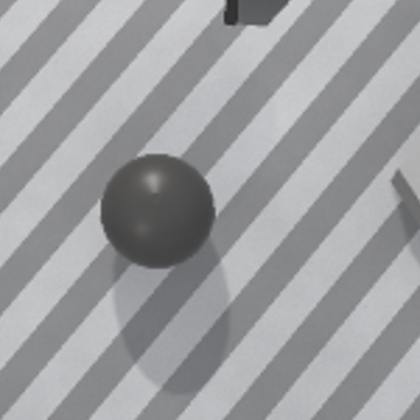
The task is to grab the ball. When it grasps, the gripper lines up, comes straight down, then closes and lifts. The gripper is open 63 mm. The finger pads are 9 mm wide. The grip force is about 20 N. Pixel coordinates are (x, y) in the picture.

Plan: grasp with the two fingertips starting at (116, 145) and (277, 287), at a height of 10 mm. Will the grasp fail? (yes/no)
no
